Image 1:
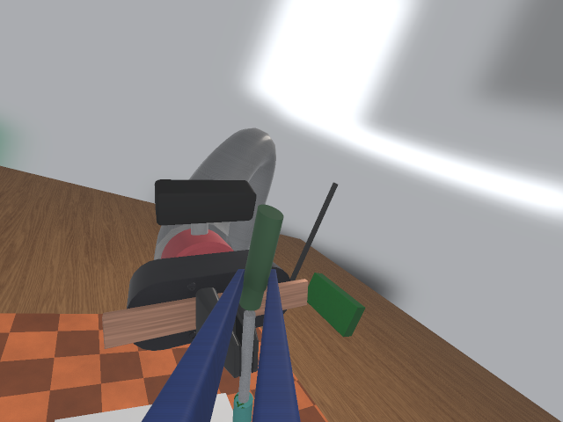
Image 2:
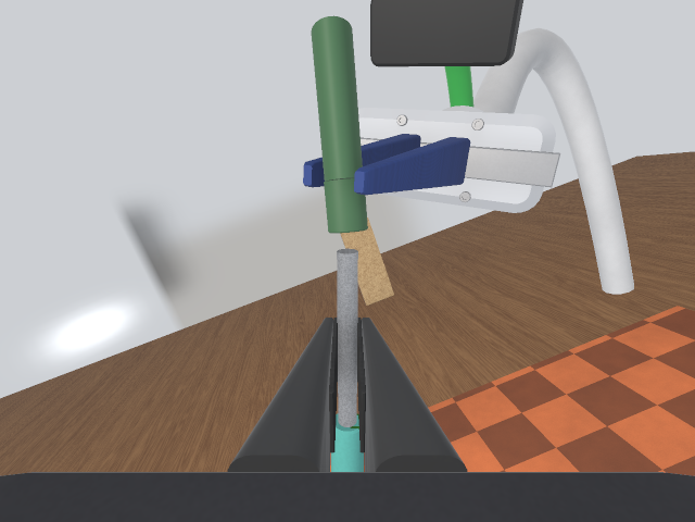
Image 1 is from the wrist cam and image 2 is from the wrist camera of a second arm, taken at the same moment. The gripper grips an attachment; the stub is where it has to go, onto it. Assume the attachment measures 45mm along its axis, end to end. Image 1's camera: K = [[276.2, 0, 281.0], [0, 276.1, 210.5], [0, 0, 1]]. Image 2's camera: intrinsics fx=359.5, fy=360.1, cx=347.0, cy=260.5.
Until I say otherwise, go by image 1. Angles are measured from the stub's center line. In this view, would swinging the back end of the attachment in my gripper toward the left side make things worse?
No
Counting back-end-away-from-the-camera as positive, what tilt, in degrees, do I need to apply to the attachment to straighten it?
4 degrees
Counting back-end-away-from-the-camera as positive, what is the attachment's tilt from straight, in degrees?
-4 degrees
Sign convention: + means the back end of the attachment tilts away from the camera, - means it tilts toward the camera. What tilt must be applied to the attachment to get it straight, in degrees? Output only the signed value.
+4
